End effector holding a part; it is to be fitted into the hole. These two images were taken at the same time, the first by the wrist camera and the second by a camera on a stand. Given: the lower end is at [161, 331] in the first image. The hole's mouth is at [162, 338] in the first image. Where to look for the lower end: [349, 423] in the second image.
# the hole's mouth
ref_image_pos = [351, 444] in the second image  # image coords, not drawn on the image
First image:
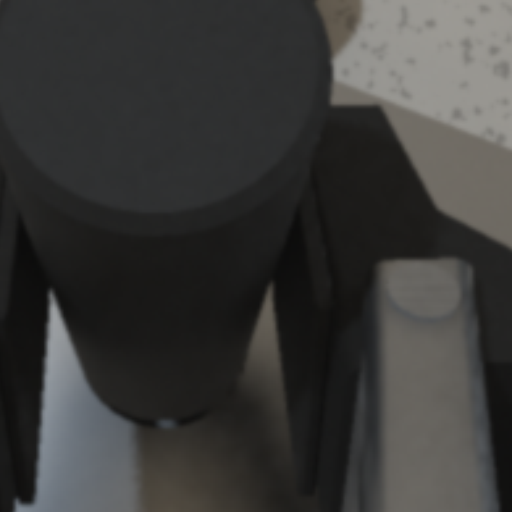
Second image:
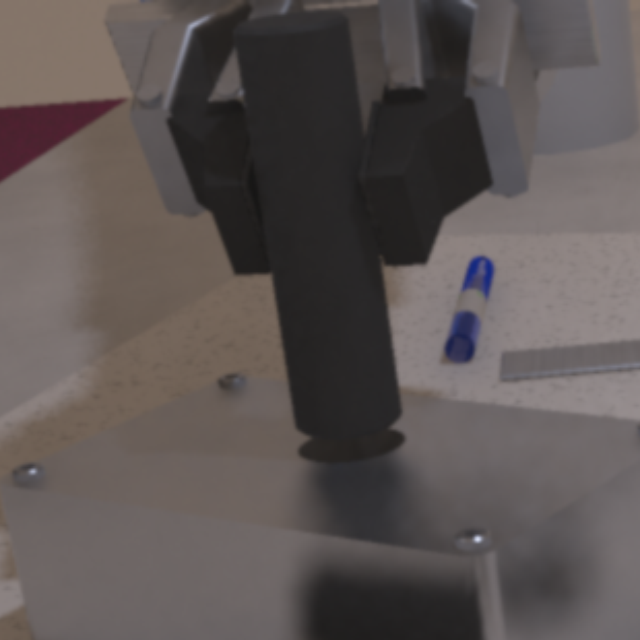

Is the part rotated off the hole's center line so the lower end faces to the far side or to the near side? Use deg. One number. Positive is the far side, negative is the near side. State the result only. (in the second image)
+0.1
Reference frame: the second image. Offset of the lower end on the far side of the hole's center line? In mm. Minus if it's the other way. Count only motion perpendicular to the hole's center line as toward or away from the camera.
-0.1
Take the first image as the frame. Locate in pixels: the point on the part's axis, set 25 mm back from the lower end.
[160, 277]
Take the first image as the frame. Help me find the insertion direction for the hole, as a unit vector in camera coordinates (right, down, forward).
[0.00, 0.42, 0.91]
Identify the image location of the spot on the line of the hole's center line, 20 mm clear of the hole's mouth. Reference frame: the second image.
[337, 343]
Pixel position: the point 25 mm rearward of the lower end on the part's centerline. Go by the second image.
[330, 295]
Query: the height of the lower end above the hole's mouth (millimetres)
4.2
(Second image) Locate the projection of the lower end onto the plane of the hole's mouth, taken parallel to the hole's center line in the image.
[352, 444]
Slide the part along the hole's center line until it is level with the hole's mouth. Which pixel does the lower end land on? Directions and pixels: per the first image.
[161, 338]
